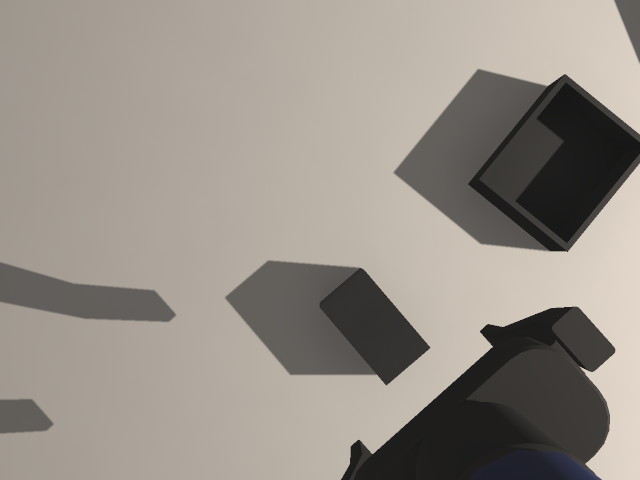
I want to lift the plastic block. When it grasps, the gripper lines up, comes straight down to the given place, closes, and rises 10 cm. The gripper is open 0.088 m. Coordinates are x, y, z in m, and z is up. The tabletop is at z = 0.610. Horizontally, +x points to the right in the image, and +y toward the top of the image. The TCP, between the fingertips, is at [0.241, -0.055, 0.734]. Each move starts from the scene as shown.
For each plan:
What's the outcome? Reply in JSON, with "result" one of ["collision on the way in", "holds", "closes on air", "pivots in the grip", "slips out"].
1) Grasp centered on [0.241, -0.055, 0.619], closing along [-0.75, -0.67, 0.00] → {"result": "holds"}
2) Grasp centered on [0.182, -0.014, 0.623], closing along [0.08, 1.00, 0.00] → {"result": "slips out"}
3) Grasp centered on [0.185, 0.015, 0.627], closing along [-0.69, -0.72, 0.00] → {"result": "closes on air"}
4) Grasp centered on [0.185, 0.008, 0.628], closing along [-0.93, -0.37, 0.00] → {"result": "slips out"}
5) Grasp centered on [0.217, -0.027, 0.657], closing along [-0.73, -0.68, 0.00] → {"result": "closes on air"}
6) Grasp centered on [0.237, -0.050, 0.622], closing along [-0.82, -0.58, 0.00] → {"result": "holds"}
